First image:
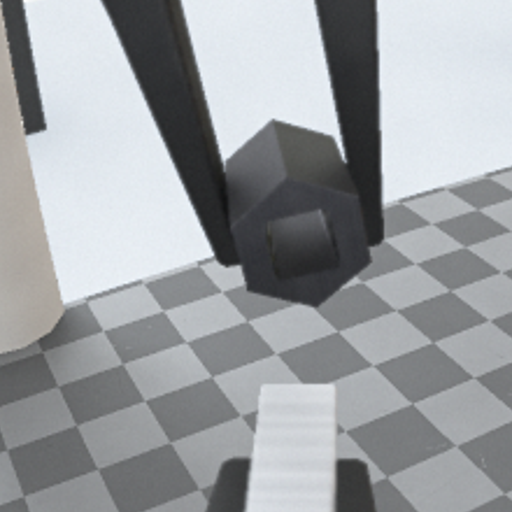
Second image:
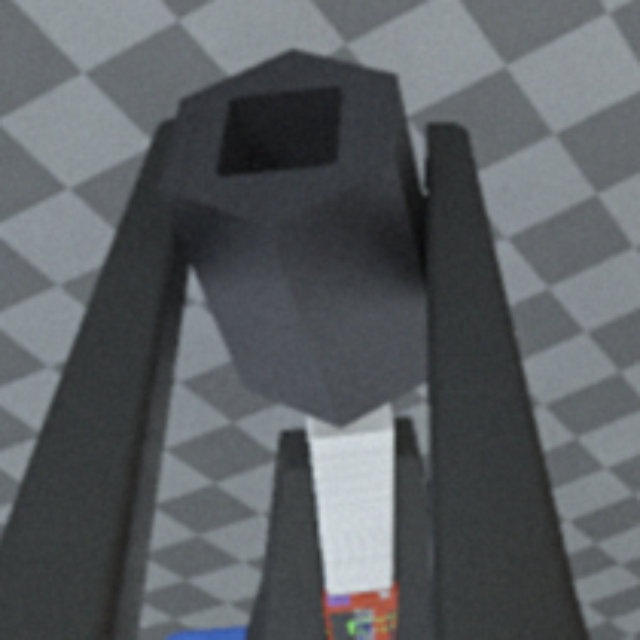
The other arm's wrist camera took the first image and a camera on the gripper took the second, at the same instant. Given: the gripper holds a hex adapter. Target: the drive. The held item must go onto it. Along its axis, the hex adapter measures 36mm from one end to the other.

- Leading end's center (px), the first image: [302, 245]
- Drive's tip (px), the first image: [300, 412]
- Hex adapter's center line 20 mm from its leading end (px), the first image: [292, 204]
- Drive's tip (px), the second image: [347, 400]
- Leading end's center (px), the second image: [346, 337]
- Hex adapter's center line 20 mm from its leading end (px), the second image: [312, 231]
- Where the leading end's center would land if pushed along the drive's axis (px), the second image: [352, 466]
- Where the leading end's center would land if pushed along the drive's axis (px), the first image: [291, 358]
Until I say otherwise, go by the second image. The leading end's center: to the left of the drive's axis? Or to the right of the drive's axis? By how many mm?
0.3 mm right
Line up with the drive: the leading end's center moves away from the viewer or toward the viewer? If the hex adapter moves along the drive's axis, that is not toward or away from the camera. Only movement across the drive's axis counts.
Away
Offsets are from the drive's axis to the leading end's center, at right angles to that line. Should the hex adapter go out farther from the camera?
Yes
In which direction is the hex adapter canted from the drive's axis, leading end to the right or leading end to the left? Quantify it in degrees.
9.8° right
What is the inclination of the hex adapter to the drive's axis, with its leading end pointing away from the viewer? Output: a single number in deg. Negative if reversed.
-4.8
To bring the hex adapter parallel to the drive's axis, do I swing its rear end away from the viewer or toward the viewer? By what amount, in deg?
4.8° toward
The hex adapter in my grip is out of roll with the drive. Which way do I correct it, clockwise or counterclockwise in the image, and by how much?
Counterclockwise, by 9.5°.
